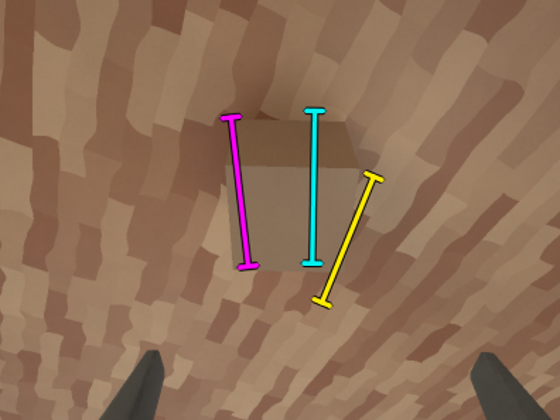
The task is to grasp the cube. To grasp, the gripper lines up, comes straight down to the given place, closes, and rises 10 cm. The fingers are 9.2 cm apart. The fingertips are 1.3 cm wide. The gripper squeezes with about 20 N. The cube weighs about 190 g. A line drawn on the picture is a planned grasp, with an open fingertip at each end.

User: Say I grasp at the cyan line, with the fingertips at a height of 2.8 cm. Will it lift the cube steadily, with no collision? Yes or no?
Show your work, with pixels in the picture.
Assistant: Open fingertips: (314, 110) and (312, 263)
Way in: clear.
The fingers overlap it by 3.1 cm from their tips.
Width at the pads: 6.0 cm
Once gripped, the pads press on it head-on.
Weight: about 190 g
Center of mass: (289, 194), 1.3 cm horizontally from the middle of where it's gripped
The pads can hold that.
Answer: Yes
